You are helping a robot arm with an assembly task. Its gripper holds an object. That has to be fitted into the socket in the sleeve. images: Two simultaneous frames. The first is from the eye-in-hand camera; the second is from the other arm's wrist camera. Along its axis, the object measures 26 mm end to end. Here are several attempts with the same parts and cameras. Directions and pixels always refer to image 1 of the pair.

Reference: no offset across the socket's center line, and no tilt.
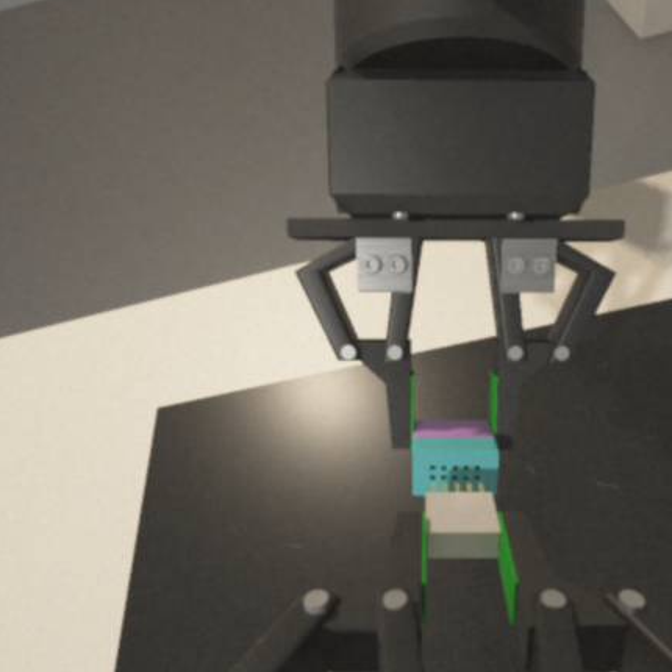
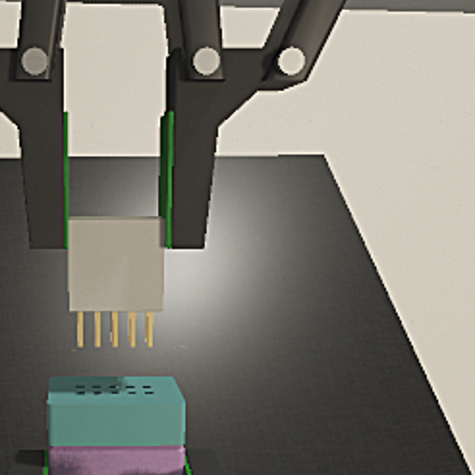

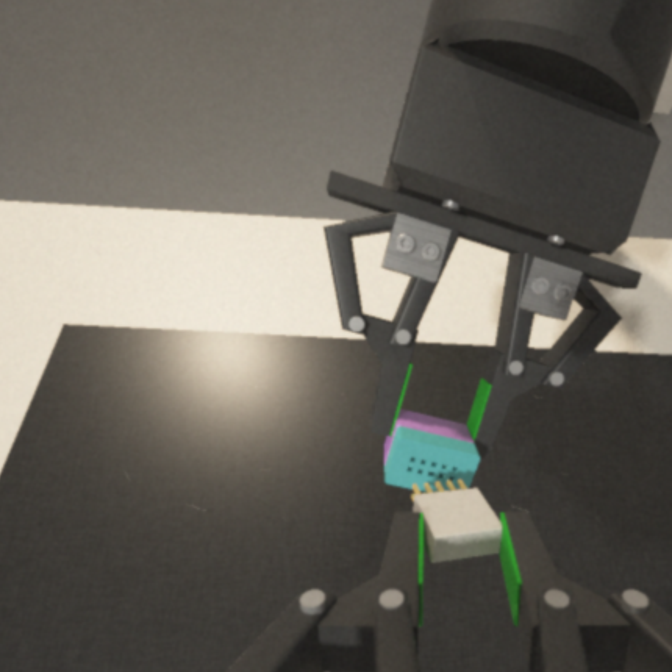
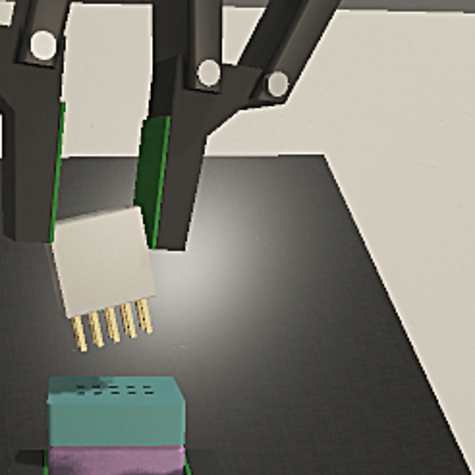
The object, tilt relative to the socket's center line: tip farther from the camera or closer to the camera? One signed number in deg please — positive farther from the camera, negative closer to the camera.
-4.1
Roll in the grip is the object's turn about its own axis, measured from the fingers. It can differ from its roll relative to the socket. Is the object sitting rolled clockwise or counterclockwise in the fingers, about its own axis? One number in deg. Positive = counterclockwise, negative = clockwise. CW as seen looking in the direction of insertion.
-4.6
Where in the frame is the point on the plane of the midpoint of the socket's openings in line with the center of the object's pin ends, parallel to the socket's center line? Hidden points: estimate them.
[432, 469]
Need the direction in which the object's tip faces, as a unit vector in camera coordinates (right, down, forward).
[-0.29, -0.35, 0.89]

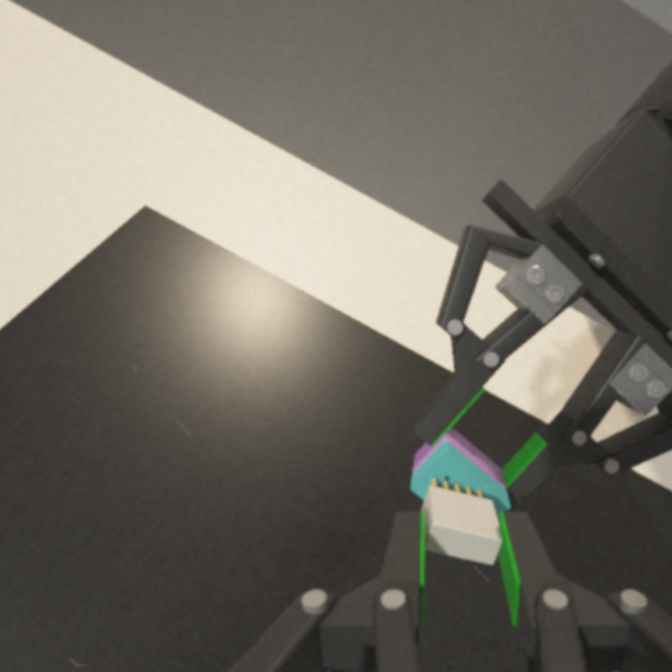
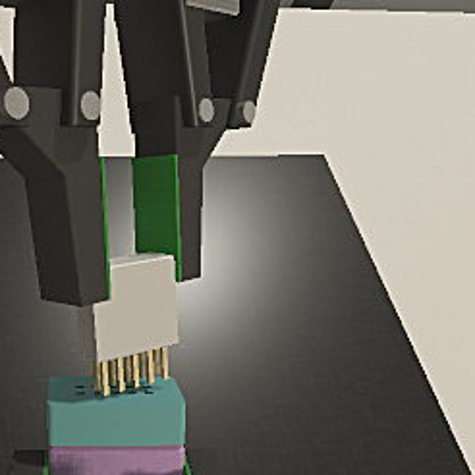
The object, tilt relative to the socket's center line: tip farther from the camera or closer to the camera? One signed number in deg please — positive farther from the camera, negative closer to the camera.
-1.9
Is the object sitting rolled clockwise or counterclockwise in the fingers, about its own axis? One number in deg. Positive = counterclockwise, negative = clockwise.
-16.4
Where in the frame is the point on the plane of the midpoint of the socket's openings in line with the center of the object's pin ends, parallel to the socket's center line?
[454, 487]
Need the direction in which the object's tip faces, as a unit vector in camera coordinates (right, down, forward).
[-0.05, -0.31, 0.95]

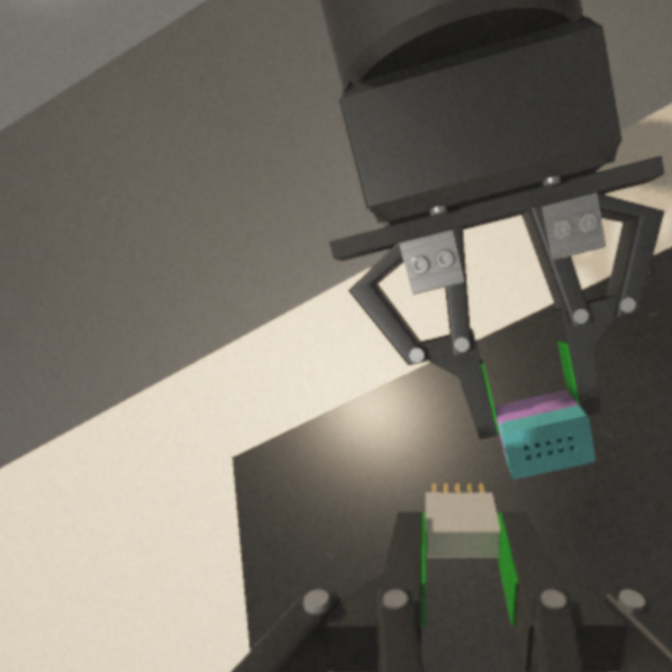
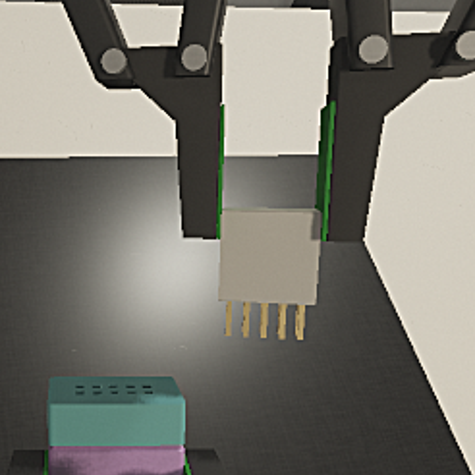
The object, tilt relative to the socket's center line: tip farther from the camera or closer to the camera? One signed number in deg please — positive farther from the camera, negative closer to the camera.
+0.8
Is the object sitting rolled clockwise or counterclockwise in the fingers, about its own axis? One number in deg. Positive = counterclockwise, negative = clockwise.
0.0
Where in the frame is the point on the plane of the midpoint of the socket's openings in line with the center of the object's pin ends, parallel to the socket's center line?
[455, 471]
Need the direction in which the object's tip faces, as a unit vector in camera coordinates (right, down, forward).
[0.00, -0.30, 0.95]

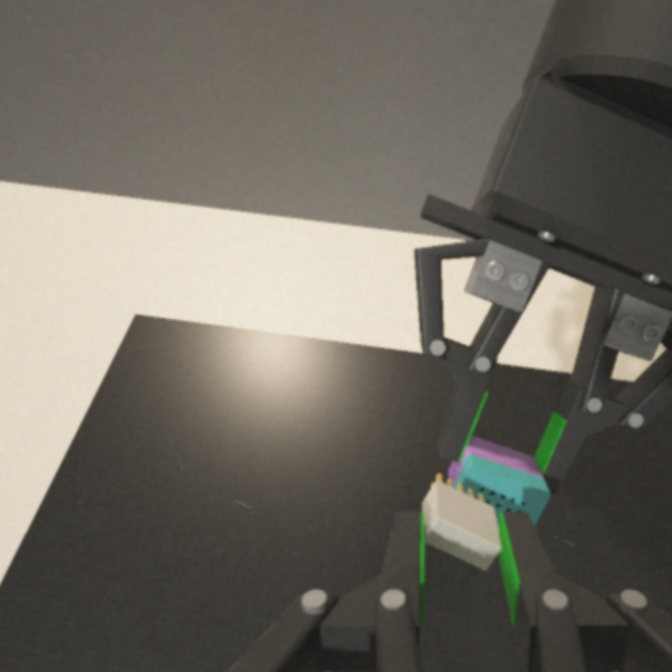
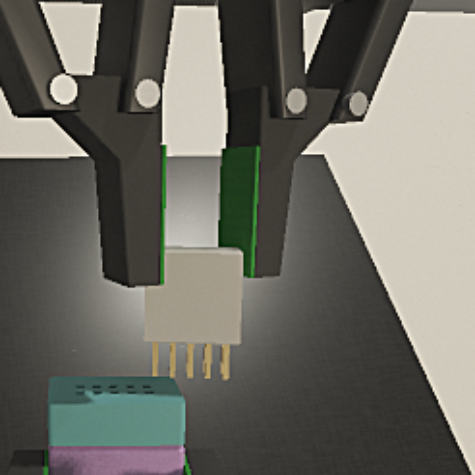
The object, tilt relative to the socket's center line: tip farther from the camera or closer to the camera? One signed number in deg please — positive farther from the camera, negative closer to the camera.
0.0
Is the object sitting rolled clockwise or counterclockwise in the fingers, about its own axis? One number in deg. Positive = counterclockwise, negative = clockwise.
-28.6
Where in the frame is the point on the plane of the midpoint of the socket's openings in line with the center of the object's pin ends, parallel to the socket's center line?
[456, 483]
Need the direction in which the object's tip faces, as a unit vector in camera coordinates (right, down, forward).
[-0.01, -0.32, 0.95]

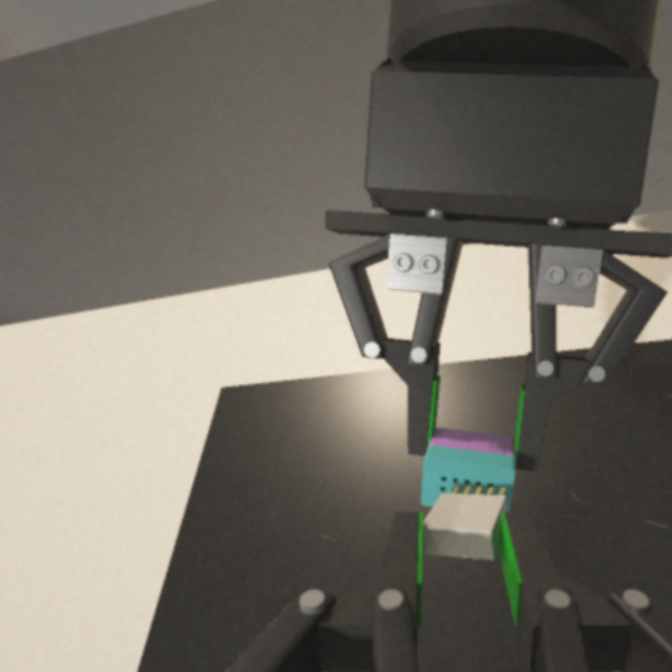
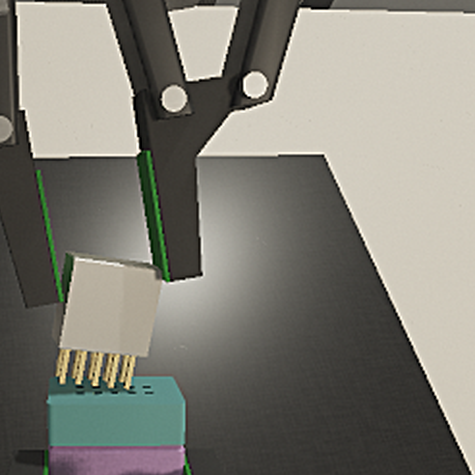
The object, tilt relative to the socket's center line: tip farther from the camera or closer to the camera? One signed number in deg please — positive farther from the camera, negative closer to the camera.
+0.1
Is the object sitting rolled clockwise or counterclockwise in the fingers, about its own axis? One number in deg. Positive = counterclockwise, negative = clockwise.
+8.9
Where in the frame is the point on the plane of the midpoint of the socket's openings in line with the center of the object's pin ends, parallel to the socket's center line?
[481, 491]
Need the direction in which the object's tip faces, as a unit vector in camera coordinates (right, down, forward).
[0.33, -0.26, 0.91]
